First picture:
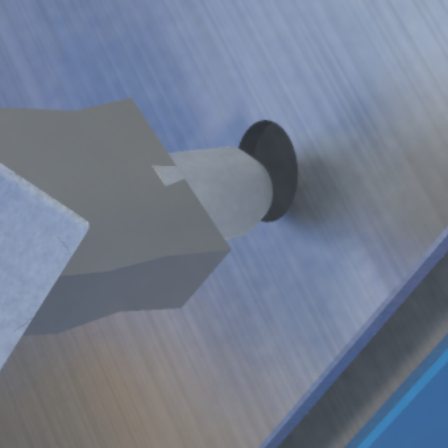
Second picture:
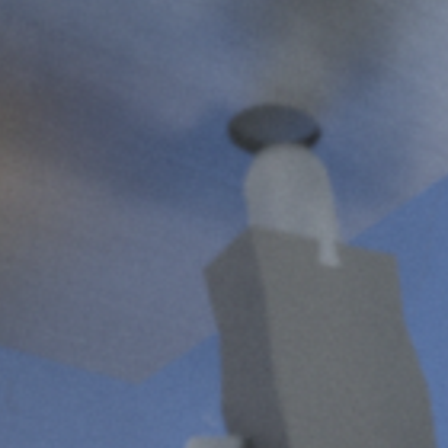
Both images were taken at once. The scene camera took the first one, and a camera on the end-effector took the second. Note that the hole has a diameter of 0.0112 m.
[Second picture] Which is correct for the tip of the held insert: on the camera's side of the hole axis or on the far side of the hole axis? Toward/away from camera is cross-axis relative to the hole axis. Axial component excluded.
Far side
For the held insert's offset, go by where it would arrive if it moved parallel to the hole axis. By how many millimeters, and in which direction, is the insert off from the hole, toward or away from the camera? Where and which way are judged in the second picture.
2 mm away from the camera
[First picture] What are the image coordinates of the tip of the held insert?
(248, 189)
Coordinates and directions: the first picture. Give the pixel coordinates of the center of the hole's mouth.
(266, 171)
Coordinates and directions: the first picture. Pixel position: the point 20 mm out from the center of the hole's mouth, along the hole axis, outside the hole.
(109, 177)
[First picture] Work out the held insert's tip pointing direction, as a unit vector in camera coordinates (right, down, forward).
[0.59, -0.09, 0.80]
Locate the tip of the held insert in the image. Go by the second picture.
(282, 160)
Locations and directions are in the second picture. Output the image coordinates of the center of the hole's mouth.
(274, 132)
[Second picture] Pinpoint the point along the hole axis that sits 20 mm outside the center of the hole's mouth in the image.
(266, 282)
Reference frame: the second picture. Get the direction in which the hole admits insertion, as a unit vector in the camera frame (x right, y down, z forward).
[0.00, -0.80, 0.60]
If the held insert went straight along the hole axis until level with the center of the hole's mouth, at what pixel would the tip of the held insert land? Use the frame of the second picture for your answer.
(282, 140)
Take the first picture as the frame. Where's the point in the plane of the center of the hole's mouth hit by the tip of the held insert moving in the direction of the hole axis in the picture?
(269, 188)
